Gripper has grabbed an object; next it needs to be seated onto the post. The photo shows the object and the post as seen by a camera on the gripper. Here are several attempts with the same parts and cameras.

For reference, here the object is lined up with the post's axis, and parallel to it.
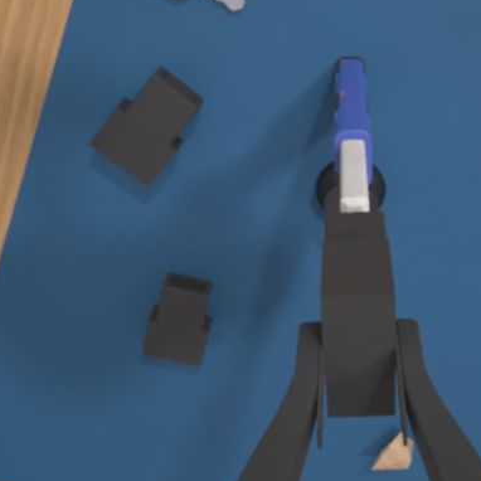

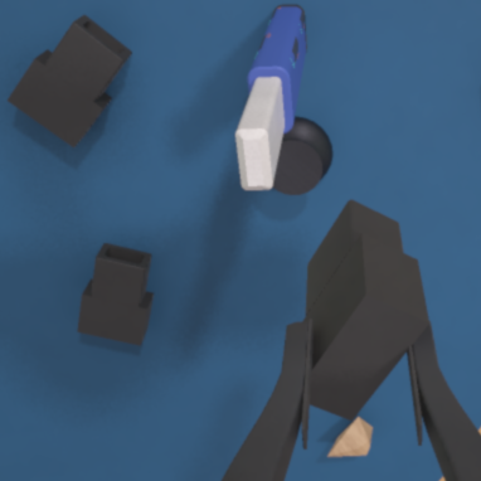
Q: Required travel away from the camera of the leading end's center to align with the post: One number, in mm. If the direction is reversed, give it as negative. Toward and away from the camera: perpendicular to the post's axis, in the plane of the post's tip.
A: -19.6

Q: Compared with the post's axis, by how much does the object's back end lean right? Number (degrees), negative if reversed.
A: +1.3

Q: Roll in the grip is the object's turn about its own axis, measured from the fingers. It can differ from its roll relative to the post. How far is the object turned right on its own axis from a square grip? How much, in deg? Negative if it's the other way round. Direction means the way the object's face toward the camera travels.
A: +31.5

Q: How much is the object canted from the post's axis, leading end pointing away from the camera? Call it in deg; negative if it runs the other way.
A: -3.3
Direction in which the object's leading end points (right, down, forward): [-0.03, -0.56, 0.83]

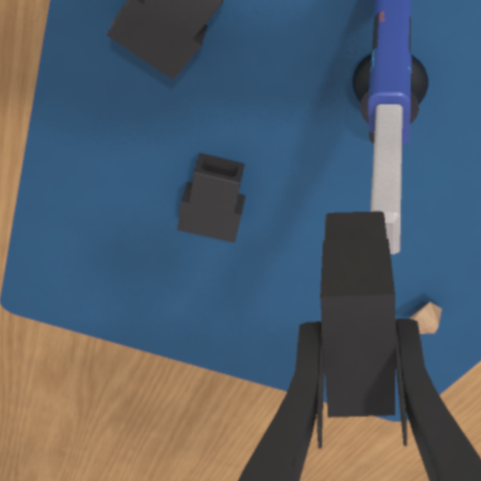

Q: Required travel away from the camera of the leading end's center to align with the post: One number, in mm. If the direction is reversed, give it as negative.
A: -0.5

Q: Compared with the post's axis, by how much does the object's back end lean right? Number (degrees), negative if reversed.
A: +3.4

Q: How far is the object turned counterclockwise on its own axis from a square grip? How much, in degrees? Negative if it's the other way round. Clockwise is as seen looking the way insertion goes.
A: 0.0

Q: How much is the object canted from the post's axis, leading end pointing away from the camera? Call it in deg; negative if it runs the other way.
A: +19.9
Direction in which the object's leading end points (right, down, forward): [-0.02, -0.51, 0.86]

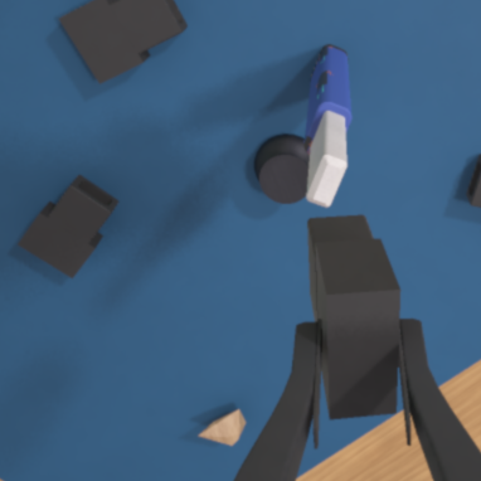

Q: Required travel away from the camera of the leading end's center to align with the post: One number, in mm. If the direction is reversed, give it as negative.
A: -6.4

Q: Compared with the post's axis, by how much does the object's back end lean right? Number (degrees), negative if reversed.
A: +6.6

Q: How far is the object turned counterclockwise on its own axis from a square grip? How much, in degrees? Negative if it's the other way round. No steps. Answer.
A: -1.6

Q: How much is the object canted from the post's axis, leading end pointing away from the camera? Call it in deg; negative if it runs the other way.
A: +0.7
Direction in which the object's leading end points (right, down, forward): [-0.14, -0.47, 0.87]

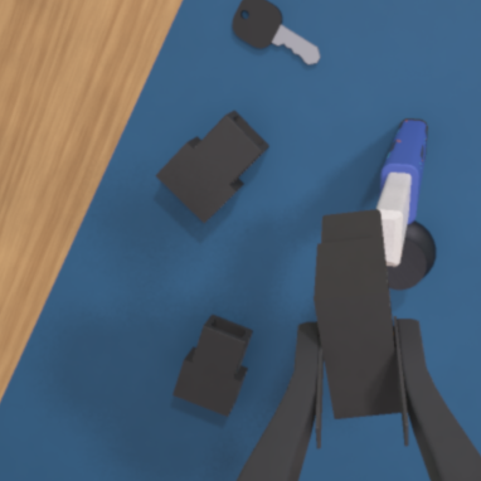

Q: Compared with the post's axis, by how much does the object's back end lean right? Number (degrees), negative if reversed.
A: +10.3

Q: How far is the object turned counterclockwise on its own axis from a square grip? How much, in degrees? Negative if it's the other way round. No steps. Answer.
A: +4.9

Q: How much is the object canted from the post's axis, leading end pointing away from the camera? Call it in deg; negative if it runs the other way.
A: -7.4
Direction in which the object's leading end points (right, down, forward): [-0.02, -0.51, 0.86]

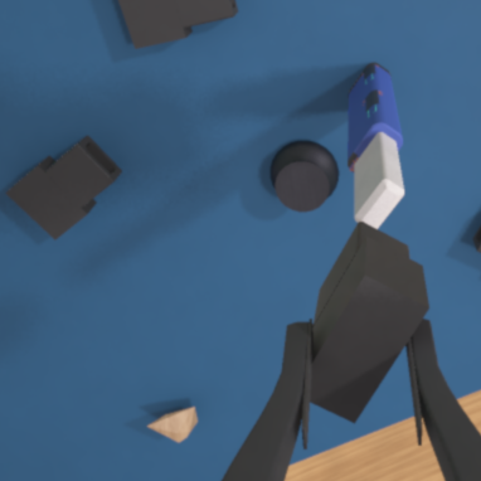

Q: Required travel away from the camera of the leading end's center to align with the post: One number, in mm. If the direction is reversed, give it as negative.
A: -6.8

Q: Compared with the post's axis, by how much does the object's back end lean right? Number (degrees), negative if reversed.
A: -1.4

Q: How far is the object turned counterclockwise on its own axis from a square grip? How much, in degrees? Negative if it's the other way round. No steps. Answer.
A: -30.3

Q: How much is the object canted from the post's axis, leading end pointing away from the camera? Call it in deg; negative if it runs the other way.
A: +6.2
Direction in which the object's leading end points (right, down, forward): [0.02, -0.38, 0.93]

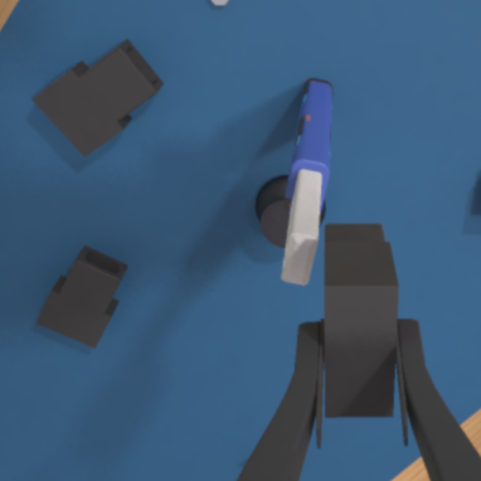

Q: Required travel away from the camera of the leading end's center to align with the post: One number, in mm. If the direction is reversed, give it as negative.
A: +5.2

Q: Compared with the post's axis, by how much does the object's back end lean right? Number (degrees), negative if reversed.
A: +0.8

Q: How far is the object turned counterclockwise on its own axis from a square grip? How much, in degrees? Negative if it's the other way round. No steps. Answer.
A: -2.5

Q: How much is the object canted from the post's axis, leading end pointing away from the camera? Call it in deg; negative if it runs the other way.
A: +6.4
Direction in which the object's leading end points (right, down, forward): [-0.04, -0.41, 0.91]

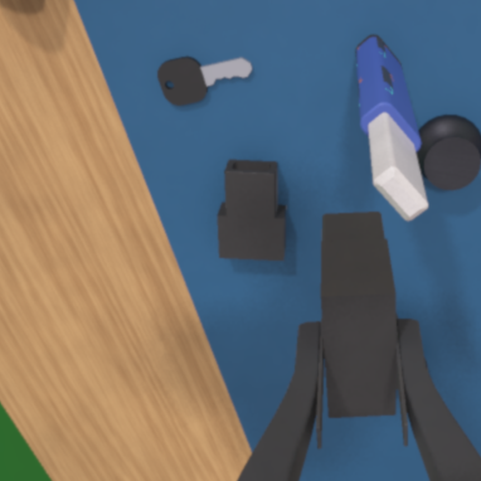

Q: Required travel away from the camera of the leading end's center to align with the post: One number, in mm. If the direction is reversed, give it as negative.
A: -9.2

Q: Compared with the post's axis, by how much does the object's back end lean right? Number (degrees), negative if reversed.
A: +1.2

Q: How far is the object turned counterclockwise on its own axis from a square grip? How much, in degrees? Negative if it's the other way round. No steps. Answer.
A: 0.0

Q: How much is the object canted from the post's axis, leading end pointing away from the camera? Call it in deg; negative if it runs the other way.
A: +0.3
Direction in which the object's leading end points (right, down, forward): [-0.04, -0.50, 0.86]
